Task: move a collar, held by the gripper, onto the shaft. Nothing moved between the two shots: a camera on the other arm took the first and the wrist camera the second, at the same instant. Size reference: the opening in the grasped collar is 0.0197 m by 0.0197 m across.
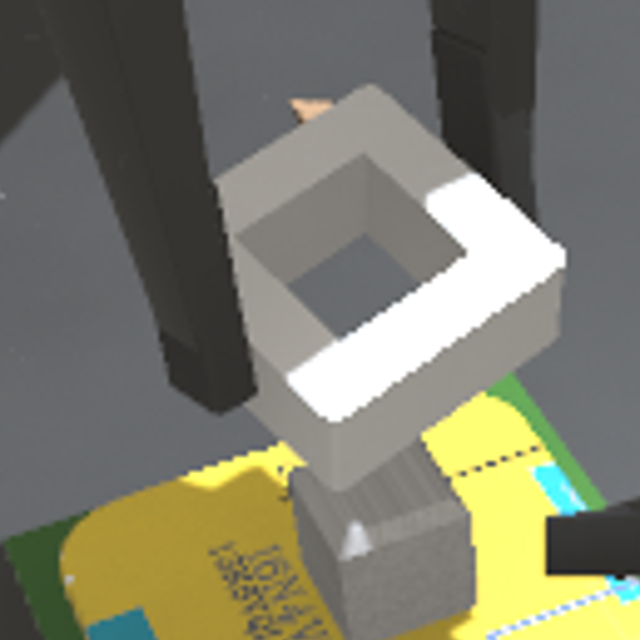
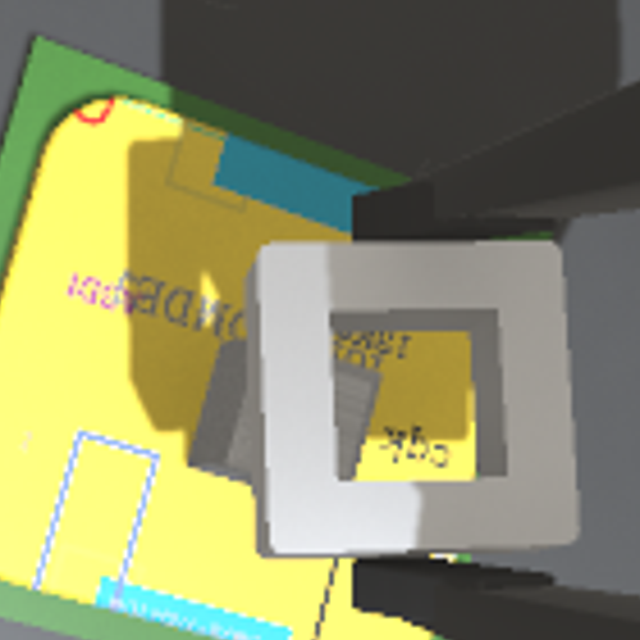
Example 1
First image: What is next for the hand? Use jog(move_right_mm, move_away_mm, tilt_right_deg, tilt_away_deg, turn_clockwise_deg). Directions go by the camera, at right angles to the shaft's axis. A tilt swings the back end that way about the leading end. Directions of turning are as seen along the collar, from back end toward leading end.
jog(0.1, -0.4, -3, 14, 17)
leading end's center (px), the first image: [355, 322]
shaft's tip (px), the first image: [376, 482]
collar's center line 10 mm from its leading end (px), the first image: [353, 270]
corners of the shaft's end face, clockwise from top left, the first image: [304, 465], [406, 430], [450, 498], [345, 535]
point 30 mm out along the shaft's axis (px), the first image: [353, 299]
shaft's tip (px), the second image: [311, 418]
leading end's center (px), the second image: [394, 411]
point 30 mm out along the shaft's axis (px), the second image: [404, 408]
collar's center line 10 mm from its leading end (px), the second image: [410, 399]
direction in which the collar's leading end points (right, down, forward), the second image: [-0.14, 0.14, 0.98]
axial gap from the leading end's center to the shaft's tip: 26.2 mm
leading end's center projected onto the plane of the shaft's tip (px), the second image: [313, 419]
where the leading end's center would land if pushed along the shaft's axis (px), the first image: [375, 480]
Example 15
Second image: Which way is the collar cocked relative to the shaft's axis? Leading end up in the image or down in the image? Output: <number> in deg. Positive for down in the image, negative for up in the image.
7
